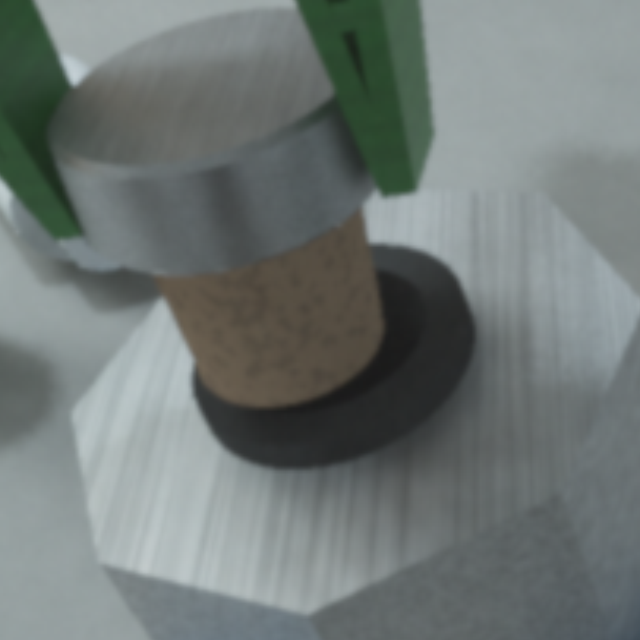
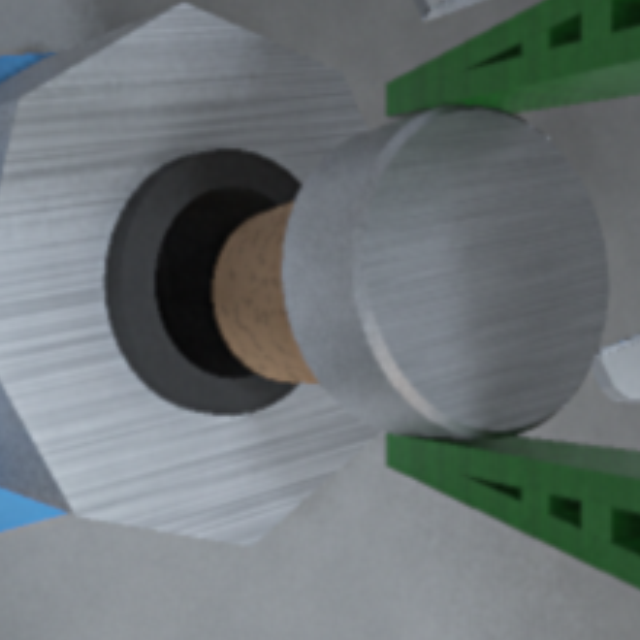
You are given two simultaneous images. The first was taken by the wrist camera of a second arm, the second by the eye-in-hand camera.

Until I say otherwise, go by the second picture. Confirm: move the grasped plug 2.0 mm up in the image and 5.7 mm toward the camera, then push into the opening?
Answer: No. Swing the grasped plug's tail end 5° down in the image and 4° away from the camera, pivoting on its leading end. Then make that move, and slide it straight in.
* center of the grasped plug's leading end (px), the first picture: [290, 342]
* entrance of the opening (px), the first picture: [325, 336]
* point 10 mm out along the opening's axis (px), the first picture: [300, 280]
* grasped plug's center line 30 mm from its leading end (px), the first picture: [227, 145]
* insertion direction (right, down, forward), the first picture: [0.32, 0.77, 0.56]
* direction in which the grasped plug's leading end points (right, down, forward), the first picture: [0.23, 0.81, 0.54]
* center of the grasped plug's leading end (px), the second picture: [286, 295]
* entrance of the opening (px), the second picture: [235, 282]
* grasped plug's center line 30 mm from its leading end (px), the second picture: [437, 275]
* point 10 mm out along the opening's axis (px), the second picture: [279, 281]
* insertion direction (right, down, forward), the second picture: [-0.46, 0.00, 0.89]
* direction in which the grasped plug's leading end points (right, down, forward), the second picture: [-0.40, 0.08, 0.91]
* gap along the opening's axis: 4.6 mm
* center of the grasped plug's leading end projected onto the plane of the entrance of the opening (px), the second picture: [266, 295]
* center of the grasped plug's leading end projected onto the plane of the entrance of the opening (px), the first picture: [302, 367]
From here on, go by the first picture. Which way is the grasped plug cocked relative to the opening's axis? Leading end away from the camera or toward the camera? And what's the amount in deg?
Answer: toward, 1°
